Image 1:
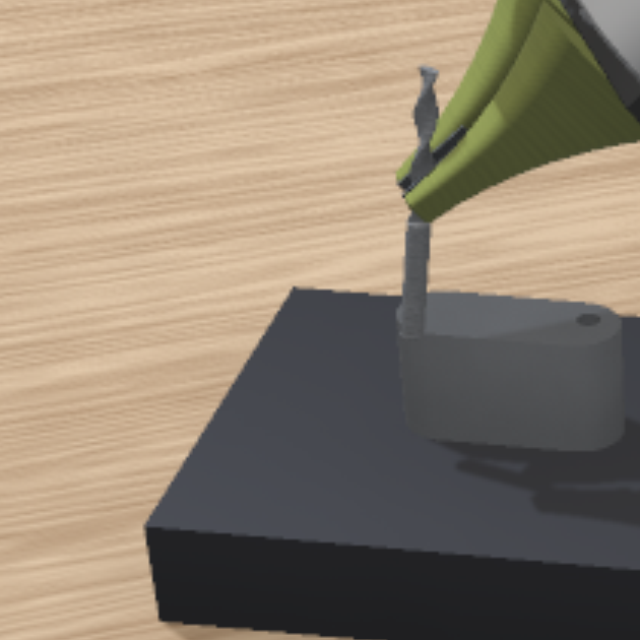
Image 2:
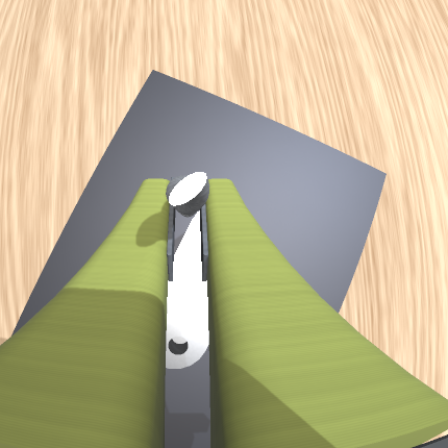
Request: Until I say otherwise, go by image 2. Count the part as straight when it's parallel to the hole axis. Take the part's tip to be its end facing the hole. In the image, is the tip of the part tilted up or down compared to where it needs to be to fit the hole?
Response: up
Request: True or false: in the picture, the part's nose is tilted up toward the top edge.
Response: True
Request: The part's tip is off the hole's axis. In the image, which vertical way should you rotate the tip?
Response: Down
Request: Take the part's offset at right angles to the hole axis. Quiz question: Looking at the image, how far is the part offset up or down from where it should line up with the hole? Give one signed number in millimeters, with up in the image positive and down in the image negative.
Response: +44.3 mm
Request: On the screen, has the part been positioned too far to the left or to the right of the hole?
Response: It has been positioned too far to the right.
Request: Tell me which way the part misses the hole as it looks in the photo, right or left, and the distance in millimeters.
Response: Right, 2.9 millimeters
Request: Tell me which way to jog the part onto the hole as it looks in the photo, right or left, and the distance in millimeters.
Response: Left, 2.9 millimeters
